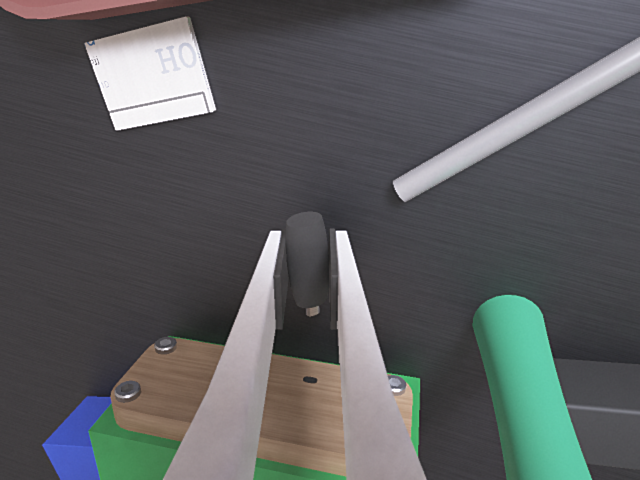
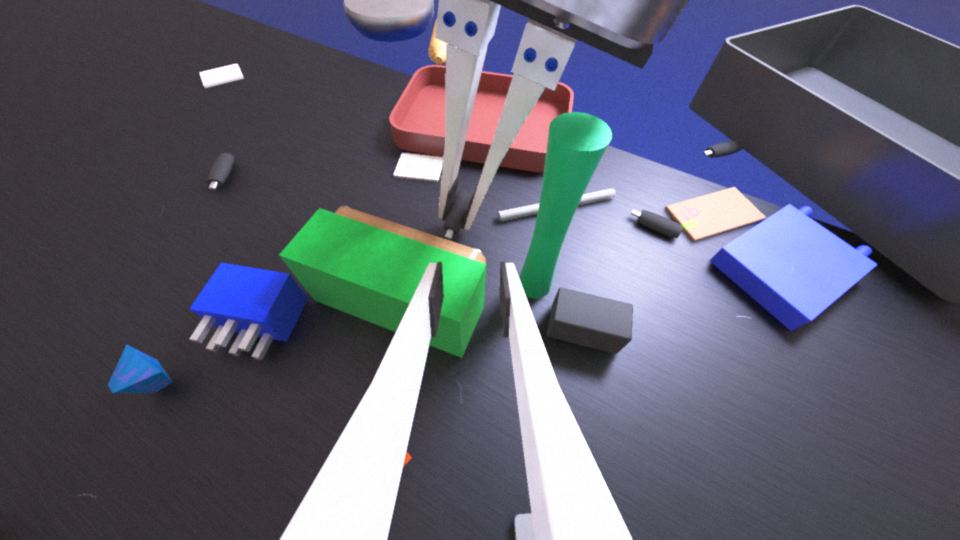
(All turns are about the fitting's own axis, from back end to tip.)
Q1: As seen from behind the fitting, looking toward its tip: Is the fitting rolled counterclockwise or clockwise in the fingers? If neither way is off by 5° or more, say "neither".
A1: counterclockwise
